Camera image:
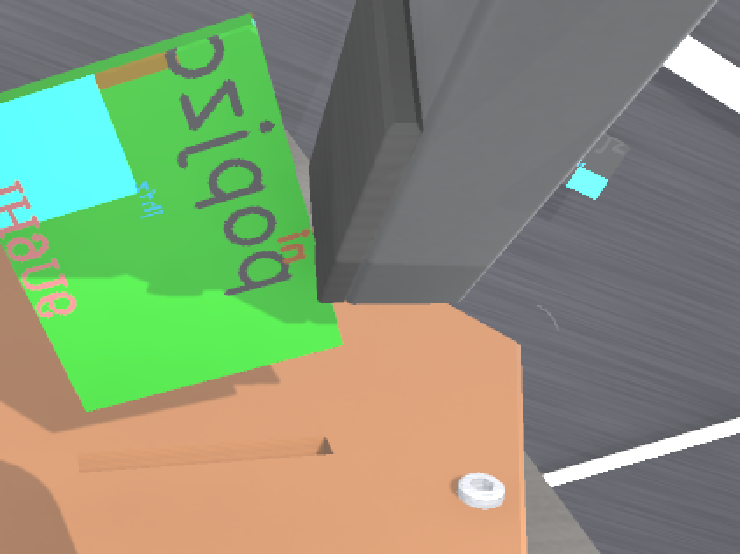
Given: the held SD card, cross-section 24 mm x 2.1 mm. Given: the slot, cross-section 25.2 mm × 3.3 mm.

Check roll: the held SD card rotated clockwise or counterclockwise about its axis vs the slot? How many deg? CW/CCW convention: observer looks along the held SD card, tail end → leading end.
Clockwise, 6°
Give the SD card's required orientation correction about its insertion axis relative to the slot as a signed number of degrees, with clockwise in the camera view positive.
-6°
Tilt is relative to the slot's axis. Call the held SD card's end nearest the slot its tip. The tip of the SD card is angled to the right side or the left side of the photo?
It is angled to the right side.
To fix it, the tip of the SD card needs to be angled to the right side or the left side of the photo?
It needs to be angled to the left side.
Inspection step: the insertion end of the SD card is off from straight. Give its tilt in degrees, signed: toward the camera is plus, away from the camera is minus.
-14°
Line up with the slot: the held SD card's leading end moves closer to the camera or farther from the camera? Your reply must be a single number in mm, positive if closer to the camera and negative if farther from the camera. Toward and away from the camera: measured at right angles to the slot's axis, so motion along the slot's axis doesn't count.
-4.3
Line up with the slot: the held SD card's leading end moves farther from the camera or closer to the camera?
Farther
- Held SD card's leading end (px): (211, 373)
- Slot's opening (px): (205, 453)
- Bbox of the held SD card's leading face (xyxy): [87, 331, 344, 413]
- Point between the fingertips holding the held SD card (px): (140, 236)
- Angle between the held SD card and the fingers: 33°
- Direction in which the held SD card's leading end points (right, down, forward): [0.31, 0.71, 0.63]
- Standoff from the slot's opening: 11.8 mm
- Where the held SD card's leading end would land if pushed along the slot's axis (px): (209, 479)
